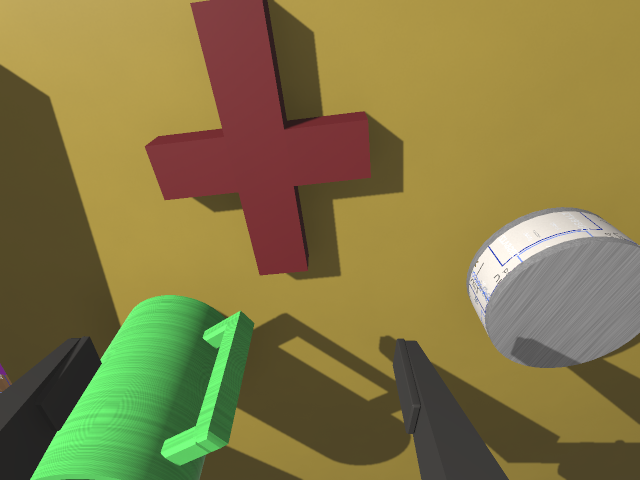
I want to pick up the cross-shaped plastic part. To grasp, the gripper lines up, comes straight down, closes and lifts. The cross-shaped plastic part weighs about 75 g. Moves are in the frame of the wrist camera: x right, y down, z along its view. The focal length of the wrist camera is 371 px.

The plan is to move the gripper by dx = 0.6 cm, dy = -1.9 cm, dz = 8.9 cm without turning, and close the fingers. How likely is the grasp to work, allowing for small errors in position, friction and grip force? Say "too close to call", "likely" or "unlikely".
too close to call

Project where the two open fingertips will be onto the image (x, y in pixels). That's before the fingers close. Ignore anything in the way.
(202, 269) and (372, 270)

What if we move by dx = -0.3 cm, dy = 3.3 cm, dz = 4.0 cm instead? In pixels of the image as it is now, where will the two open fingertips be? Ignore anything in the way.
(144, 399) and (367, 400)

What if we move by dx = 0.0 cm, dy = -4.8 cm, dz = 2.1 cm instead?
(129, 206) and (383, 208)

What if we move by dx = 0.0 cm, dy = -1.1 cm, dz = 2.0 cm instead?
(129, 305) and (383, 307)

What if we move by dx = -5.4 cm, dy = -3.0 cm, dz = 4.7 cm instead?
(39, 252) and (253, 254)
